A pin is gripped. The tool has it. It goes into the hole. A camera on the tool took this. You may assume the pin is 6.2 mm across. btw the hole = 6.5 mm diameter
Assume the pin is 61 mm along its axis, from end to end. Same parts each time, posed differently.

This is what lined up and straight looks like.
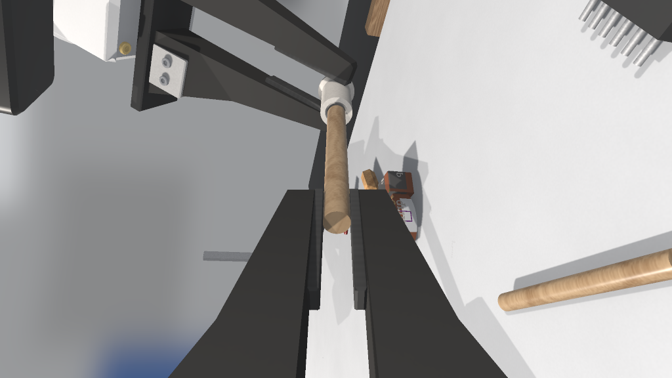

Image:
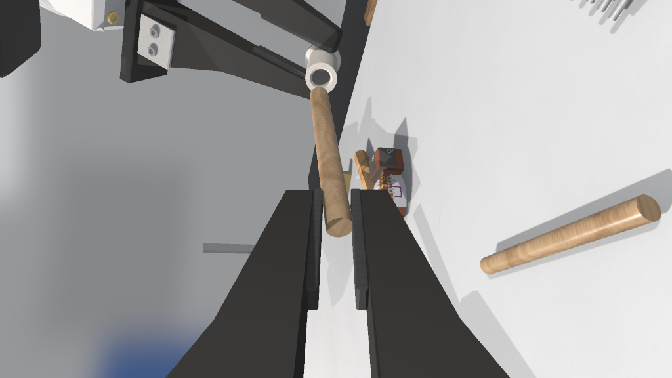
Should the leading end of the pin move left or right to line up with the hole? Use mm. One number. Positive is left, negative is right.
0
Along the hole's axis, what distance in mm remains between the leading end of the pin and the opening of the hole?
9 mm

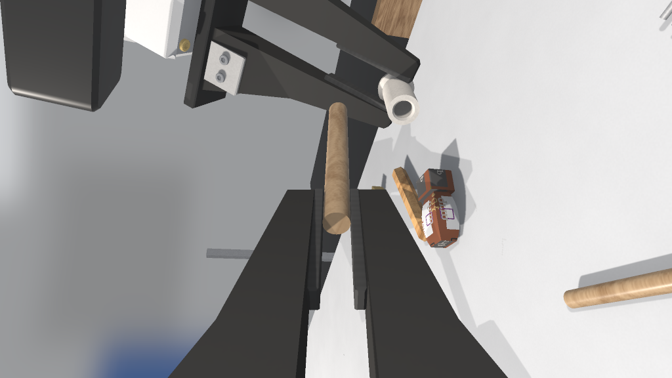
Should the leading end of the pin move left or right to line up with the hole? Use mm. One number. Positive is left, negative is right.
-22
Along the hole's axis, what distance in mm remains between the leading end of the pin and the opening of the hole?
2 mm

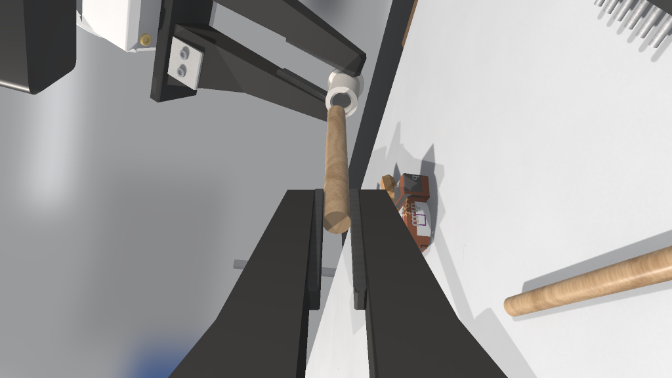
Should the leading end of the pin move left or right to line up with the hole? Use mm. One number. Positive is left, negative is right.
-1
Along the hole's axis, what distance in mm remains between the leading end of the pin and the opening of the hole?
1 mm
